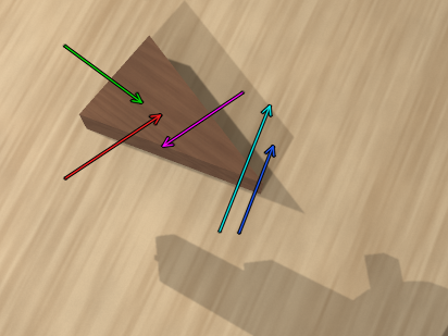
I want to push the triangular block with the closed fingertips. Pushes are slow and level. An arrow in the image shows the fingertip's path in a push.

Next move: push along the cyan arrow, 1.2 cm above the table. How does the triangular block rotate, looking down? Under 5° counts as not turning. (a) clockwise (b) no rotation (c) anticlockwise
c

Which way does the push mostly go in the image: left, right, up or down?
up

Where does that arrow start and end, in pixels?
From (219, 231) to (269, 105)
